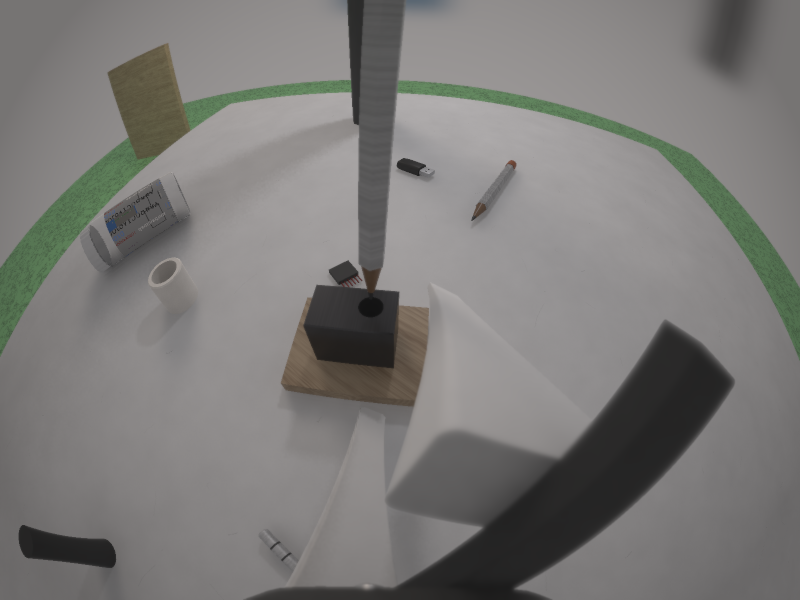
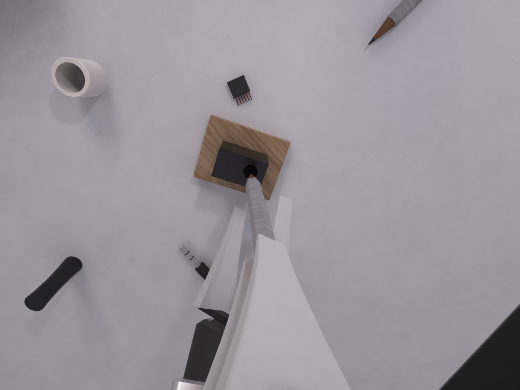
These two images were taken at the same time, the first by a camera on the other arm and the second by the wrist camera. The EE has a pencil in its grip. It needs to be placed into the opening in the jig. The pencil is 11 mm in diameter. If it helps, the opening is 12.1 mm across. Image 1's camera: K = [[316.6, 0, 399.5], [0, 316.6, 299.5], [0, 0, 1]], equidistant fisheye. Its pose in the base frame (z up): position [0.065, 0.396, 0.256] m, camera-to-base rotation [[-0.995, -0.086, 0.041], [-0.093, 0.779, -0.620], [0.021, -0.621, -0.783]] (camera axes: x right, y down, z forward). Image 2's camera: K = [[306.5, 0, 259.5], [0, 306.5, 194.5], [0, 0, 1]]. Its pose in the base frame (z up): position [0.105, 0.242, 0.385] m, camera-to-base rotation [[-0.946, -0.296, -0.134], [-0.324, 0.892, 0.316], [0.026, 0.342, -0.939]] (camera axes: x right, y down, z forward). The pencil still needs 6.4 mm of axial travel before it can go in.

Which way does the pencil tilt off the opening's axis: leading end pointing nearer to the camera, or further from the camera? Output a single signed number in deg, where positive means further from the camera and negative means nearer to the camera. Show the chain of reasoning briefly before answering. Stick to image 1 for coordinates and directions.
If it were straight, the pencil would be seen about 39° from end-on
It's seen about 38° from end-on
Its back end leans 39 - 38 = 1° nearer to the camera, so its leading end points further from the camera
Answer: 1
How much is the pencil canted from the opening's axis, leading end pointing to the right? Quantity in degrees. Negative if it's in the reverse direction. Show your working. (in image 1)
Leading end at [370, 298]
50 mm back along its center line: [373, 207]
If it were straight, that would be at [364, 207]
The difference has a component of 9.1 px to the right
At about 2.93 px/mm, that's 9.1 / 2.93 = 3.1 mm
Its back end leans asin(3.1 / 50) = 4° that way, so its leading end points to the left
Answer: -4
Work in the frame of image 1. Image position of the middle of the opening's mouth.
[370, 306]
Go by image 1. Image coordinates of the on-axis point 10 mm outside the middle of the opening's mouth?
[369, 293]
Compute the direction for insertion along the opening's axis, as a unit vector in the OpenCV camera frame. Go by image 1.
[-0.02, 0.62, 0.78]
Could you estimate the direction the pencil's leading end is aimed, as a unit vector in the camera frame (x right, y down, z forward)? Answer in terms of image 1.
[-0.08, 0.62, 0.78]
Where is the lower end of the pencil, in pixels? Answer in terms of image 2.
[250, 174]
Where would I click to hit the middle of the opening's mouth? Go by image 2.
[250, 171]
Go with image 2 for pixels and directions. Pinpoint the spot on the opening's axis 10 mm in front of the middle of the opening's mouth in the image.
[250, 175]
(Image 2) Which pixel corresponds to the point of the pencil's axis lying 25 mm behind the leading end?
[252, 184]
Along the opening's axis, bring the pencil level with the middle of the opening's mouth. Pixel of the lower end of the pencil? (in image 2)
[250, 172]
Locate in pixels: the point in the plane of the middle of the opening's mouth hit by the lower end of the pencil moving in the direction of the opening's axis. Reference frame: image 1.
[371, 307]
